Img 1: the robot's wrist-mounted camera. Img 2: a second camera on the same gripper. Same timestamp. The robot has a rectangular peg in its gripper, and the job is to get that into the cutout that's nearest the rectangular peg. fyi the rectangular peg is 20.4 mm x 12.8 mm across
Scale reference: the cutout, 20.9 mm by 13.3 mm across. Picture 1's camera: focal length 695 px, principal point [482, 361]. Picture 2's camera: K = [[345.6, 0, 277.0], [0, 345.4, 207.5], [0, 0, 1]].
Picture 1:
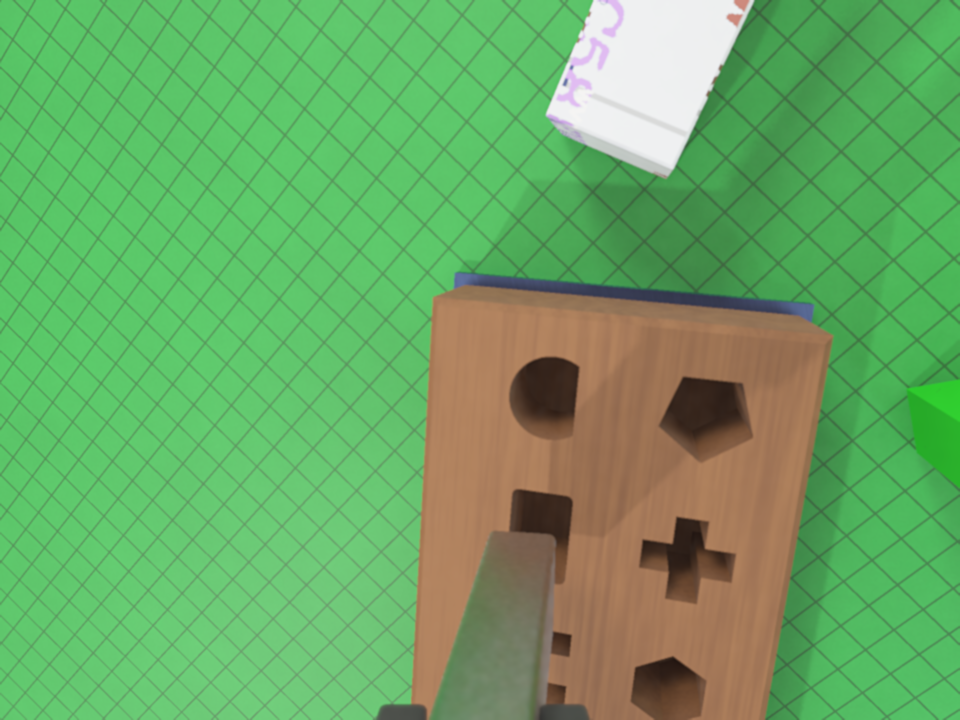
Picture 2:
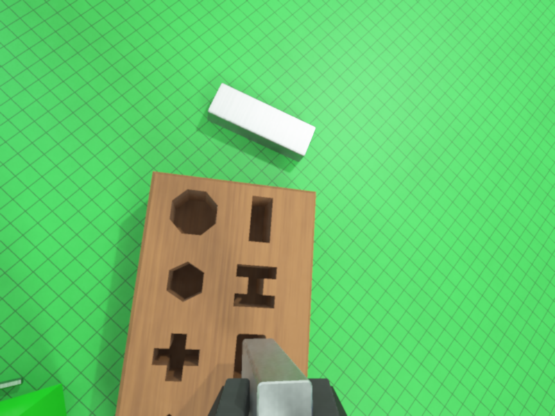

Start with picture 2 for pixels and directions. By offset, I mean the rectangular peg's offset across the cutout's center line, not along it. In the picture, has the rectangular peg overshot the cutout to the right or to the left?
It has overshot to the right.
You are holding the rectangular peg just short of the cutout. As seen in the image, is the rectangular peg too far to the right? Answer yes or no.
Yes
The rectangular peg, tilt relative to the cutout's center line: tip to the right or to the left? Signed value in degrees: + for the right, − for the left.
3
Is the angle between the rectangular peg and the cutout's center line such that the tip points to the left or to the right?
Right
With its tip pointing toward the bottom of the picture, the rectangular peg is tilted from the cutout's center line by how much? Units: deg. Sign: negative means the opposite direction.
0
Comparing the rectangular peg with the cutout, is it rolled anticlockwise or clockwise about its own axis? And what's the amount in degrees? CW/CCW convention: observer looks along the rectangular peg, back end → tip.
Anticlockwise, 4°
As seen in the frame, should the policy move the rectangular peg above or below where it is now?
Below
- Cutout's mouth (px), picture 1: [538, 537]
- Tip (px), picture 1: [521, 580]
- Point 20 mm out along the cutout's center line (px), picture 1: [524, 582]
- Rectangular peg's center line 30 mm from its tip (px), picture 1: [501, 679]
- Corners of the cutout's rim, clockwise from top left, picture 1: [512, 487], [573, 496], [564, 585], [505, 575]
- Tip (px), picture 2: [258, 366]
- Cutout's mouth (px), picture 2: [249, 359]
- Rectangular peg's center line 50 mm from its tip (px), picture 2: [278, 413]
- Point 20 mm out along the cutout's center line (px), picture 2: [256, 370]
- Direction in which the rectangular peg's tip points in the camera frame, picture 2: [-0.15, 0.20, 0.97]
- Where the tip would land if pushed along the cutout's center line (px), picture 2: [252, 356]
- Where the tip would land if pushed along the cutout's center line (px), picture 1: [533, 541]
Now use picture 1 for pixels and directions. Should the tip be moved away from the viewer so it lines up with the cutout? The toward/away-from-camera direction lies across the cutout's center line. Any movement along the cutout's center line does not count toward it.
No
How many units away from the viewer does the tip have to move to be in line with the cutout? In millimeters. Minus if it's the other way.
-1.3
